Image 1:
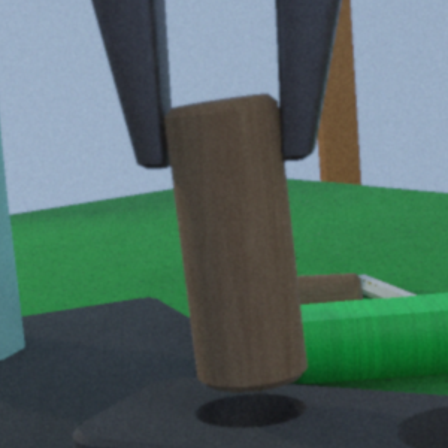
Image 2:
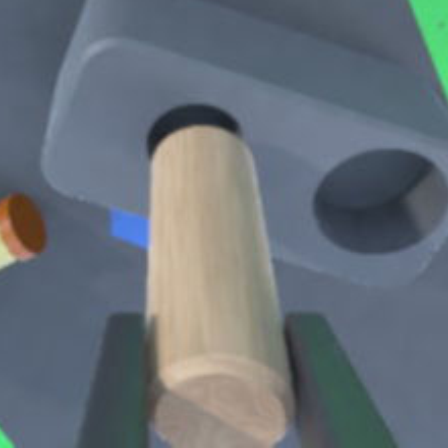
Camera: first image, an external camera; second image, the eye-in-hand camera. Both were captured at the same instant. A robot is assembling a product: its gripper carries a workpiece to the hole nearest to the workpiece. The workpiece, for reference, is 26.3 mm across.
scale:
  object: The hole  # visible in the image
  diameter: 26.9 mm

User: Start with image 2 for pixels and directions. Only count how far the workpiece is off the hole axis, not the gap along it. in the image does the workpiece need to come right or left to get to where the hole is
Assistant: left

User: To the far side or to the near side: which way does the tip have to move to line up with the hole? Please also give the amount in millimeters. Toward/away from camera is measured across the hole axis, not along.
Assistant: 0.2 mm to the far side

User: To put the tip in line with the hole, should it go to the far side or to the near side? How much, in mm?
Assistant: 0.2 mm to the far side

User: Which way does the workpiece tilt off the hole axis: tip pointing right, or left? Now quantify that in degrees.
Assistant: 2 degrees right

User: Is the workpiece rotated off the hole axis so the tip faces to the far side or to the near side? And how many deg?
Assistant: 0 degrees
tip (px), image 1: [252, 378]
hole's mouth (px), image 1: [250, 410]
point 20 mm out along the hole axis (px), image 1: [243, 330]
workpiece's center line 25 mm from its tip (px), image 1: [240, 278]
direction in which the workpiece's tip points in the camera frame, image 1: [0.15, 0.97, 0.19]
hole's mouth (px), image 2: [195, 145]
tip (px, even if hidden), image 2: [202, 163]
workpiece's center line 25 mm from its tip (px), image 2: [207, 235]
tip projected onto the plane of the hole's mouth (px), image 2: [199, 144]
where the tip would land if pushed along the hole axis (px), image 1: [255, 409]

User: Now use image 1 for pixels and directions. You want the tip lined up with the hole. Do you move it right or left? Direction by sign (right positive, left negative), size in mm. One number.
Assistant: -1.2

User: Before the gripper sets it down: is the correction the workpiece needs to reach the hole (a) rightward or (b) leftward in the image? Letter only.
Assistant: b
